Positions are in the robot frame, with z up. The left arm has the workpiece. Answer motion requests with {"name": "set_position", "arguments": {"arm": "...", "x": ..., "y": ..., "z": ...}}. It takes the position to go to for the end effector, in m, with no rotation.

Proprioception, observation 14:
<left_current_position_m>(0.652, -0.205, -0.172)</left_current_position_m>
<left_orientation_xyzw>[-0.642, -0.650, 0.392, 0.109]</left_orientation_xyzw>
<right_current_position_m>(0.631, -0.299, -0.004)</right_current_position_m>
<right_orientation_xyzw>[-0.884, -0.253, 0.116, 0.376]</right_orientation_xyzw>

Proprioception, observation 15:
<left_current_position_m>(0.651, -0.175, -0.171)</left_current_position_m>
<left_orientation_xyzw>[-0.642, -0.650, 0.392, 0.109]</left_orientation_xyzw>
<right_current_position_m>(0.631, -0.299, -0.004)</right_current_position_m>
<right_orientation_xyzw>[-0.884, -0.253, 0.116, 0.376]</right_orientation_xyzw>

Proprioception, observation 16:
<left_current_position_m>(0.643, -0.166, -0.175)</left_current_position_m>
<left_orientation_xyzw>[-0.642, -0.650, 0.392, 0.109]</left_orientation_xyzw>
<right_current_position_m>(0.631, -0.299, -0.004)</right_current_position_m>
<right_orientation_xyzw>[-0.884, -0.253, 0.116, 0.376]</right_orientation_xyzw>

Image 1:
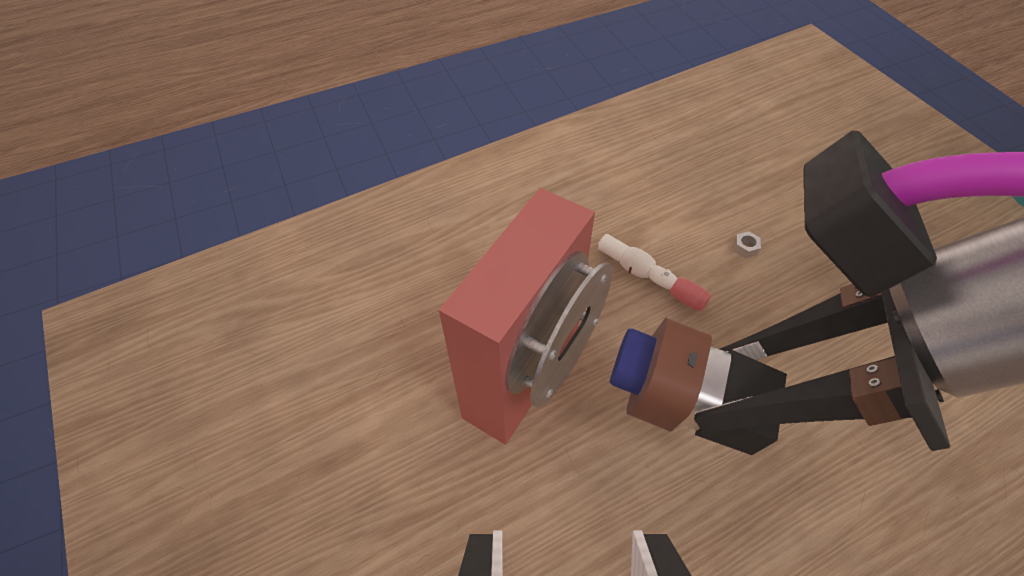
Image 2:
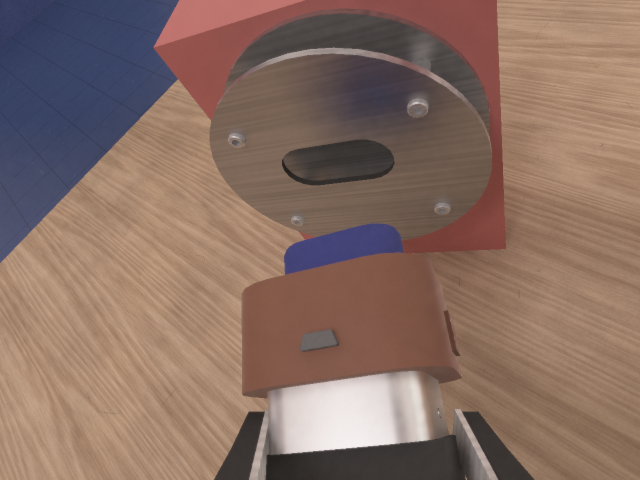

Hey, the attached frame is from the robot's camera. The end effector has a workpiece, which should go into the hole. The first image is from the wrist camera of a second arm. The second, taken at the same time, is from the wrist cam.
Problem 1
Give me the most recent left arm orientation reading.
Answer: [-0.642, -0.650, 0.392, 0.109]
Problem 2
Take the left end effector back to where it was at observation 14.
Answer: {"name": "set_position", "arguments": {"arm": "left", "x": 0.652, "y": -0.205, "z": -0.172}}
